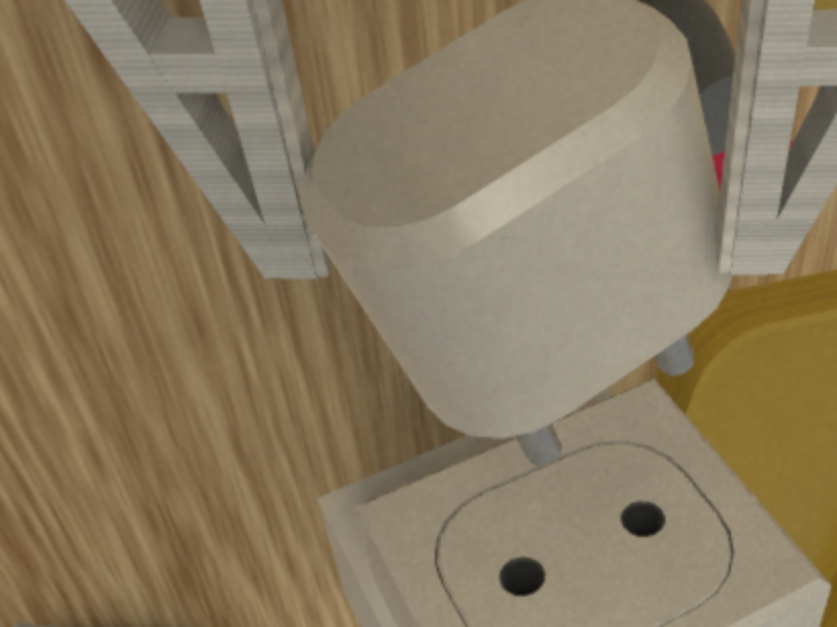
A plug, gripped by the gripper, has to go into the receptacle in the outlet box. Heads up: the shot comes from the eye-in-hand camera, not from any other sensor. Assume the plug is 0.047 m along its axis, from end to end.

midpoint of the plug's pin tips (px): (611, 407)
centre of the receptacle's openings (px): (583, 546)
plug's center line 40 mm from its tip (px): (509, 162)
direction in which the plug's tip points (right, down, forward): [0.26, 0.58, 0.77]
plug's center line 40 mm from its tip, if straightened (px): (619, 114)
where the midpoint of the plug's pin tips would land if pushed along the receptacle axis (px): (608, 545)

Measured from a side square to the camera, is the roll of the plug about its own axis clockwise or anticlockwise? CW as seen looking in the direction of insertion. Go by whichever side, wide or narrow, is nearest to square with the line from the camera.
anticlockwise

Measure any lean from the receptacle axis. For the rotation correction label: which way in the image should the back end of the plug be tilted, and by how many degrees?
Right, 14.2°

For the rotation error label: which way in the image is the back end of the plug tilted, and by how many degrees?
Left, 14.2°

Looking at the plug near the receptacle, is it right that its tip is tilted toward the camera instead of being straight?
No

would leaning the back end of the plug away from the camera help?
yes

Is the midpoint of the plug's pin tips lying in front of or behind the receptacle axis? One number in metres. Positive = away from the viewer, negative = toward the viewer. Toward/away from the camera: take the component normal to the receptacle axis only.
0.0004

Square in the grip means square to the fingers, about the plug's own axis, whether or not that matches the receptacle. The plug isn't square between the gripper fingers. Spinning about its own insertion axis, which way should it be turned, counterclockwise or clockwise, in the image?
clockwise

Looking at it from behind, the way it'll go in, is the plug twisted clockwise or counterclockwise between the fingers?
counterclockwise

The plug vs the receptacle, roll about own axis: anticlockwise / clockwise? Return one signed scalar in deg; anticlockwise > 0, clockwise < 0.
1.0
